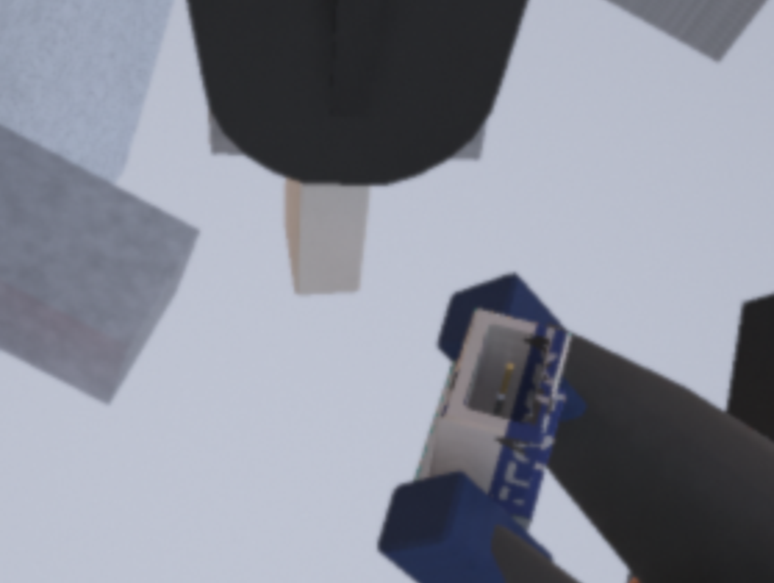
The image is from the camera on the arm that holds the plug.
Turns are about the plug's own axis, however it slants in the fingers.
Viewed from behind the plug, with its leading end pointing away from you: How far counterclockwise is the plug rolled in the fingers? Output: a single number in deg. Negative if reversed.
7

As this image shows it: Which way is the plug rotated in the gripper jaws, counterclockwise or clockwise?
counterclockwise

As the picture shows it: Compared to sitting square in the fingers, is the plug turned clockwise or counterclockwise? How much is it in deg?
counterclockwise, 7°
